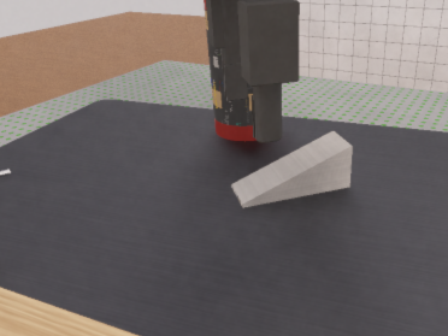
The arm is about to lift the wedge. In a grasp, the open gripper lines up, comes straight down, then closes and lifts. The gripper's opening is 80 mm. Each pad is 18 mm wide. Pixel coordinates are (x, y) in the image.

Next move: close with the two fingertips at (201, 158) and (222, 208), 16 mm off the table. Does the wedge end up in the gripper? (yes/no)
no
